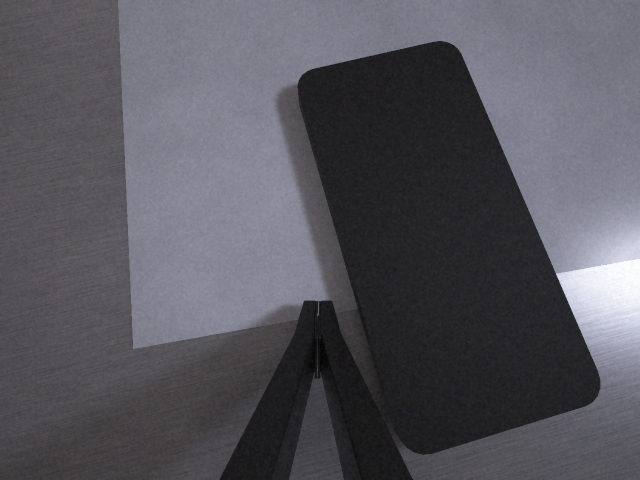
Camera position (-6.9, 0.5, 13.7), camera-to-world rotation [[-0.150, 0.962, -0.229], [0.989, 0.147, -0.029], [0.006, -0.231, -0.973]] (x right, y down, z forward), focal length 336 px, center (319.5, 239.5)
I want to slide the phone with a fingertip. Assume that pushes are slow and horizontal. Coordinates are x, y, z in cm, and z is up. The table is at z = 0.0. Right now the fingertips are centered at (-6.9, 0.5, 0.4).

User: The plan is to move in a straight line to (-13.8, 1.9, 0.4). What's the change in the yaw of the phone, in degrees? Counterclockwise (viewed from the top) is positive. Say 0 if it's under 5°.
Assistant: -18

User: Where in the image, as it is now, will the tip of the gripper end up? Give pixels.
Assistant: (375, 162)

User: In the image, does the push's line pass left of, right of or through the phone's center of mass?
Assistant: Left of it
